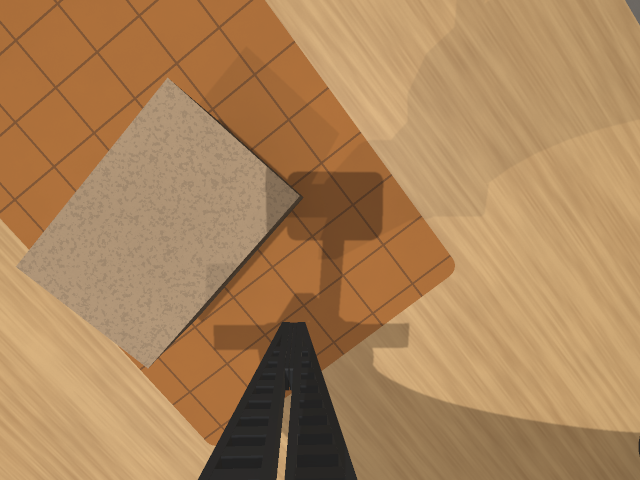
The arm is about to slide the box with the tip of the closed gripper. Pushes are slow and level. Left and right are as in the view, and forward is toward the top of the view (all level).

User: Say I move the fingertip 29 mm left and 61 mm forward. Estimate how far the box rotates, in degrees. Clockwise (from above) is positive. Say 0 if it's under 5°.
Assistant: -20
